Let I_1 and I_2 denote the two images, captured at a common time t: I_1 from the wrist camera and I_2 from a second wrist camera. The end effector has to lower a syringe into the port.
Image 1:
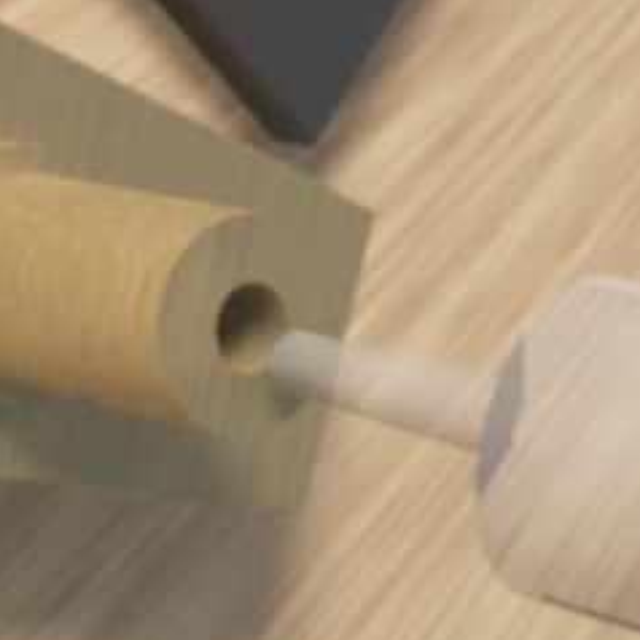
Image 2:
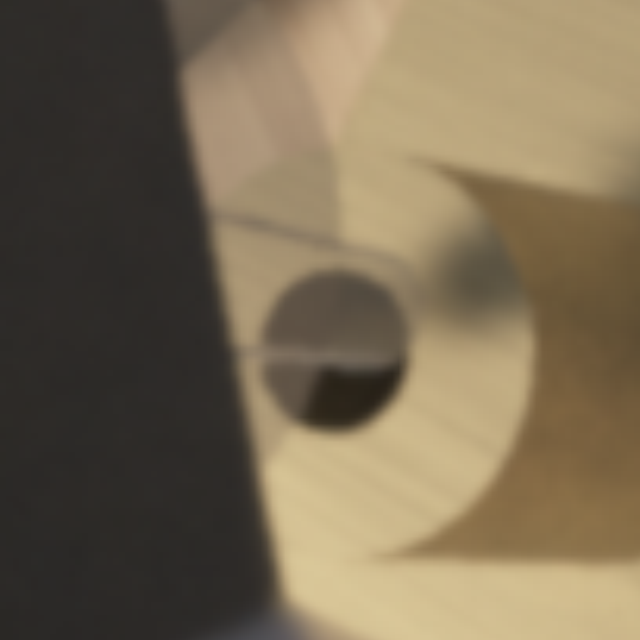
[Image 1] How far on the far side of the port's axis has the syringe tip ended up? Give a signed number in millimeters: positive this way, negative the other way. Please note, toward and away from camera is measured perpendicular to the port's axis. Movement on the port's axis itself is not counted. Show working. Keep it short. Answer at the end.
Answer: Image 1: leading end at (293, 361), port at (252, 328)
Image 2: leading end at (370, 308), port at (333, 351)
Let g be the gap along the axis, d the offset away from image 1's camera, and s the offset downward in image 1
s ≈ 1.7 mm
In image 1 it looks 3.1 mm out along the axis: 0.72 g + 0.7 d - 0.01 s = 3.1
In image 2 it looks -1.8 mm across the axis (down is positive): -0.95 d + 0.31 s = -1.8
Solving: g = 1.9 mm, d = 2.4 mm
=> 2.4

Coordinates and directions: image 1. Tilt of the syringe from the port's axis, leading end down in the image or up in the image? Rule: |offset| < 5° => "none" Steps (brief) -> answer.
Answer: Leading end at (293, 361)
20 mm back along its center line: (527, 426)
If it were straight, that would be at (526, 414)
The difference has a component of 12.1 px down in the image
At about 14.64 px/mm, that's 12.1 / 14.64 = 0.8 mm
Its tail end leans asin(0.8 / 20) = 2° that way, so its leading end points up in the image
=> none

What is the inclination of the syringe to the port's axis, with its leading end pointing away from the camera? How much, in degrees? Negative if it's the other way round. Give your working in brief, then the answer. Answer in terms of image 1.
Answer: Leading end at (293, 361)
20 mm back along its center line: (527, 426)
If it were straight, that would be at (526, 414)
The difference has a component of 4.0 px away from the camera
At about 8.11 px/mm, that's 4.0 / 8.11 = 0.5 mm
Its tail end leans asin(0.5 / 20) = 1° that way, so its leading end points towards the camera
=> -1
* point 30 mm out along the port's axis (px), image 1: (618, 407)
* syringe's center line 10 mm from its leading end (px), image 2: (235, 286)
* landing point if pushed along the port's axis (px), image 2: (395, 311)
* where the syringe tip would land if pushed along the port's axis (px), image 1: (273, 356)

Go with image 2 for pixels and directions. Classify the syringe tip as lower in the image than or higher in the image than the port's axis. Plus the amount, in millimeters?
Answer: higher, 1.8 mm
